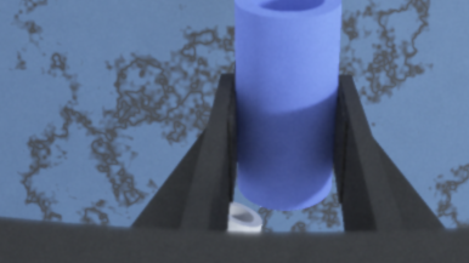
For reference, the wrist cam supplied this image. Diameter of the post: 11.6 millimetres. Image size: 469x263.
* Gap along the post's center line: 9.2 mm
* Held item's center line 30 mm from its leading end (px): (287, 35)
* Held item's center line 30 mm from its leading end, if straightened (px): (350, 37)
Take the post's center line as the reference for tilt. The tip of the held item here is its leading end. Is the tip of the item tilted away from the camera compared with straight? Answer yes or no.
yes
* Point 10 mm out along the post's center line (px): (260, 169)
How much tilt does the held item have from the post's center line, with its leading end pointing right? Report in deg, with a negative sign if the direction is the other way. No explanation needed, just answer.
+19
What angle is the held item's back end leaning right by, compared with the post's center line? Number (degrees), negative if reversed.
-19
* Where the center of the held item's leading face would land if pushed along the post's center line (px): (265, 223)
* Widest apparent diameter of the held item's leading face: 93 px
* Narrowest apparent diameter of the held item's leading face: 53 px
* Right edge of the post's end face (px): (261, 223)
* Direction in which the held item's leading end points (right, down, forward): [-0.01, 0.94, 0.34]
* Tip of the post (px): (240, 213)
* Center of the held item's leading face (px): (284, 183)
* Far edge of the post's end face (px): (244, 205)
